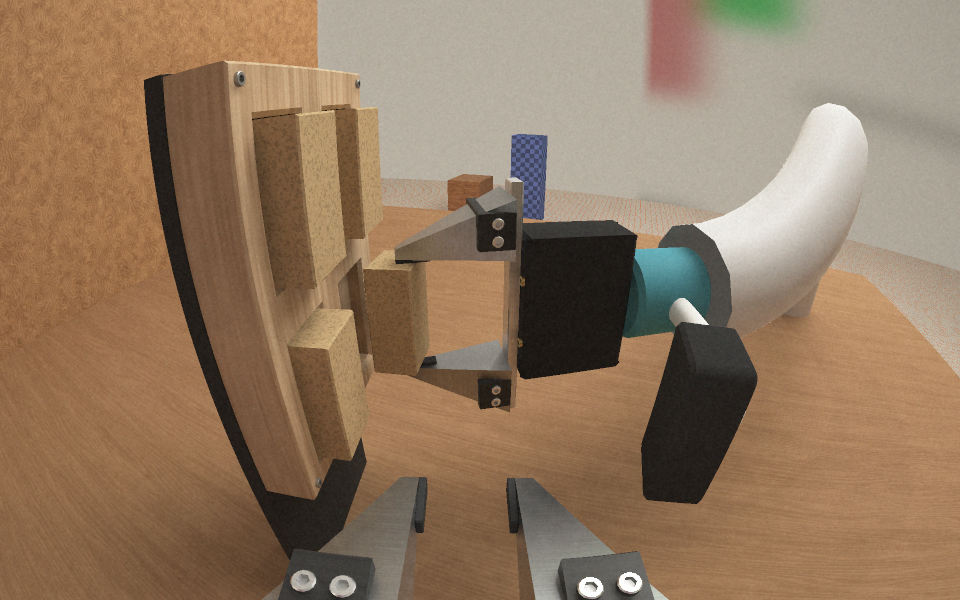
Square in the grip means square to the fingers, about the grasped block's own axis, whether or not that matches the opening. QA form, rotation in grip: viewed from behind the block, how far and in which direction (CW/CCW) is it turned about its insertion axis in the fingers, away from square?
3° CW
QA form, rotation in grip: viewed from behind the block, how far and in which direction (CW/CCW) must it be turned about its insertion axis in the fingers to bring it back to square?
3° CCW
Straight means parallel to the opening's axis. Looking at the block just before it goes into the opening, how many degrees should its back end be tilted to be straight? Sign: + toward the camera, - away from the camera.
-3°
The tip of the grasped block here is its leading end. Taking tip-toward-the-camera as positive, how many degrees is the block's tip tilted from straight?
-3 degrees
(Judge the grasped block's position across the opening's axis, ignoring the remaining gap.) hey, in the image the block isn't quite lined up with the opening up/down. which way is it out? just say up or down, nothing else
up
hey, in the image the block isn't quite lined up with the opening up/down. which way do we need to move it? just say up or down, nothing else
down
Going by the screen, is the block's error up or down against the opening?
The error is up on the screen.
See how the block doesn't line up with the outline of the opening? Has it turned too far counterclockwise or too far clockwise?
clockwise
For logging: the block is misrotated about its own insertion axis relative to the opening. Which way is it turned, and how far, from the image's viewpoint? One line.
clockwise 3 degrees
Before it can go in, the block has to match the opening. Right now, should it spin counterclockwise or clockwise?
counterclockwise
